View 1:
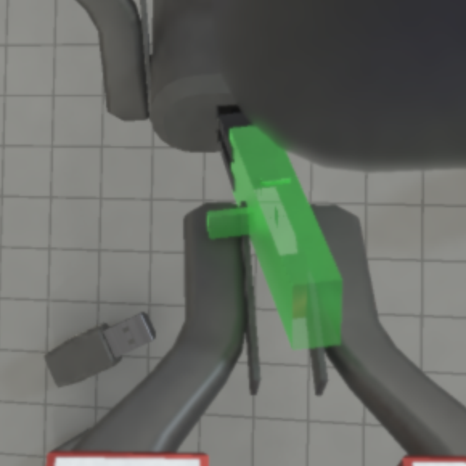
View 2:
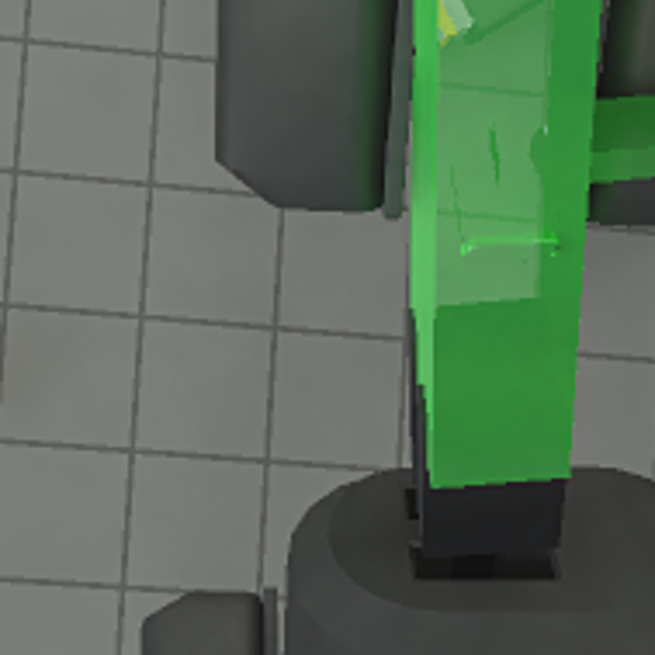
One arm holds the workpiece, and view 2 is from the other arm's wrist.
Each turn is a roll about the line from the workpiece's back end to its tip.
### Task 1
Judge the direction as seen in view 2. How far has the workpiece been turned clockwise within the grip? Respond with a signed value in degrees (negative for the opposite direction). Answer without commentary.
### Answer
-6
